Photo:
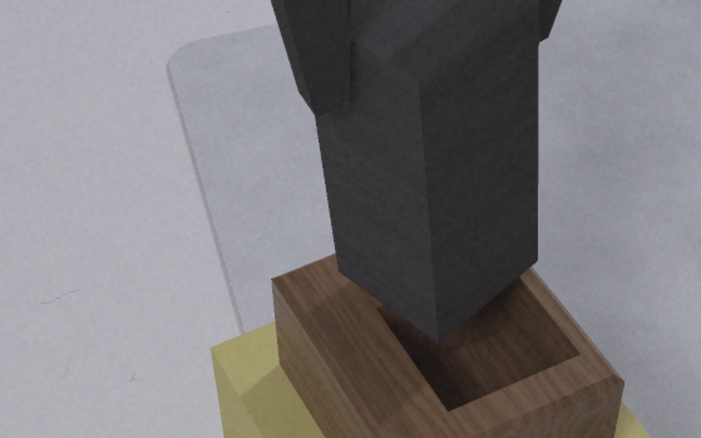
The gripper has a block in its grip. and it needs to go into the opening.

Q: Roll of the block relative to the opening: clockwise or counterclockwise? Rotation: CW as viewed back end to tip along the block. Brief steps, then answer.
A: Across its tip, its midline runs from (390, 307) to (482, 232)
Matched to the opening, that would run from (379, 295) to (494, 242)
So it's rolled about 17° counterclockwise
=> counterclockwise
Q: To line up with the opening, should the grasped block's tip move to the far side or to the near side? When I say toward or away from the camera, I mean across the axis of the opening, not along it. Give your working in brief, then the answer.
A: Tip at (437, 269), opening at (476, 330)
Gap along the axis ≈ 5.9 mm
Pushed straight in, it lands at (436, 285)
Its miss has a component of 43.3 px to the far side
Scale that way ≈ 3.3 px/mm
Offset = 43.3 / 3.3 = 13.1 mm
=> near side
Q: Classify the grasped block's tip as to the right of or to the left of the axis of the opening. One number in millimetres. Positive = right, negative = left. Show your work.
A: Tip at (437, 269), opening at (476, 330)
Gap along the axis ≈ 5.9 mm
Pushed straight in, it lands at (436, 285)
Its miss has a component of 41.7 px left
Scale that way ≈ 4.36 px/mm
Offset = 41.7 / 4.36 = 9.6 mm
=> -9.6
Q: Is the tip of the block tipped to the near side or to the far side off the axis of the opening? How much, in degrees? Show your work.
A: Tip at (437, 269)
50 mm back along its center line: (425, 109)
If it were straight, that would be at (442, 106)
The difference has a component of 2.0 px to the near side
At about 3.34 px/mm, that's 2.0 / 3.34 = 0.6 mm
Its back end leans asin(0.6 / 50) = 1° that way, so its tip points to the far side
=> 1° to the far side
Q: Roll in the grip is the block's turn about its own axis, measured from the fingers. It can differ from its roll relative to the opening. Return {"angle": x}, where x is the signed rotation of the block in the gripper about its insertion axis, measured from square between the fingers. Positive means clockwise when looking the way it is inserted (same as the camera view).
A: {"angle": -18}
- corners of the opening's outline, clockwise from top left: (375, 308), (502, 255), (581, 354), (448, 412)
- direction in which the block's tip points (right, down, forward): [0.15, 0.60, 0.78]
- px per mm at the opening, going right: 4.4
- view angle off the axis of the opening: 39°
